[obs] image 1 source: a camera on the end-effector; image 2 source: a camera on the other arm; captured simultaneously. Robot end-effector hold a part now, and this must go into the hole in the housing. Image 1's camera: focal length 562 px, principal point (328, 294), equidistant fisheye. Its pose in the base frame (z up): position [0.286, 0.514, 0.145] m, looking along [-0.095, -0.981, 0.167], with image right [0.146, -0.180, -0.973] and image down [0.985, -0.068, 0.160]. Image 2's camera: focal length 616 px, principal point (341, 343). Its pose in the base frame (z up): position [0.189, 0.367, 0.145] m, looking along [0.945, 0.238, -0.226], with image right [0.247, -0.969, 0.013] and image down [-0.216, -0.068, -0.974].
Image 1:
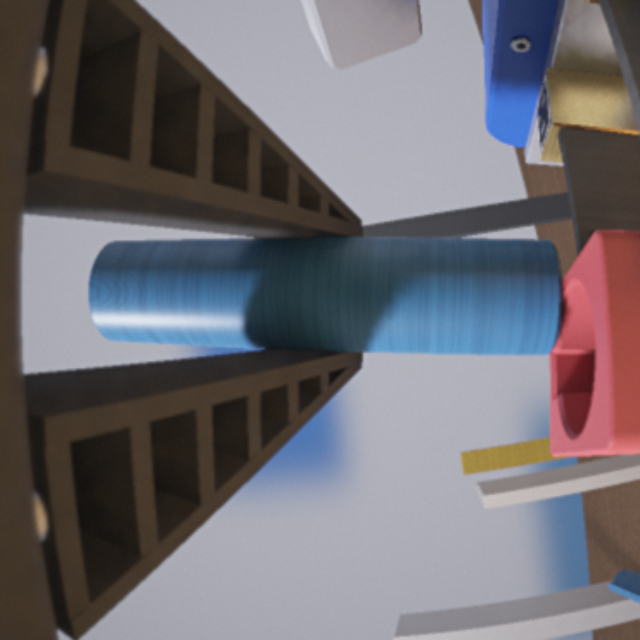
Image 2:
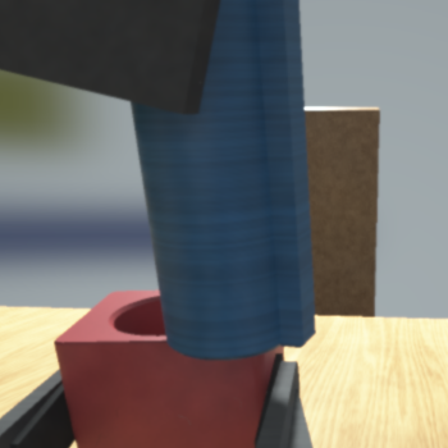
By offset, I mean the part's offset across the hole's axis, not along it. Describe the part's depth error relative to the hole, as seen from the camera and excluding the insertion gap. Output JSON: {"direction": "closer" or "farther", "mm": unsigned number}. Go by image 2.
{"direction": "closer", "mm": 17.0}

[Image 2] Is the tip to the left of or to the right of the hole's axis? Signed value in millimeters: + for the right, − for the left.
9.0

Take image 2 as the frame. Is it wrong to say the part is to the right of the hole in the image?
No

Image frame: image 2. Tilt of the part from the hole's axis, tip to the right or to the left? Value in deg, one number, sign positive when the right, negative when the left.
0

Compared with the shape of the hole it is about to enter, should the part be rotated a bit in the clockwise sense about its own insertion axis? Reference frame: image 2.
No

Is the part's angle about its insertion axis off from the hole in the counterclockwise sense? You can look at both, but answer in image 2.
No.

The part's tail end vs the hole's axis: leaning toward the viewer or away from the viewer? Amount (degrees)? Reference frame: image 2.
0°
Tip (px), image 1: (551, 297)
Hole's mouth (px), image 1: (573, 359)
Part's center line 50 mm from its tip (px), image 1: (286, 293)
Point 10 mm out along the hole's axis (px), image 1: (511, 359)
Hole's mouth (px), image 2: (177, 311)
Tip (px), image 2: (232, 336)
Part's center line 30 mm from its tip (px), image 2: (212, 153)
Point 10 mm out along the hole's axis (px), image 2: (170, 261)
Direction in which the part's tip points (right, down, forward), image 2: [0.03, 0.92, 0.39]
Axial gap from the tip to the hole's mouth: 0.2 mm
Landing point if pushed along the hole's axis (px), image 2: (232, 337)
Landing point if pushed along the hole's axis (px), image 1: (552, 297)
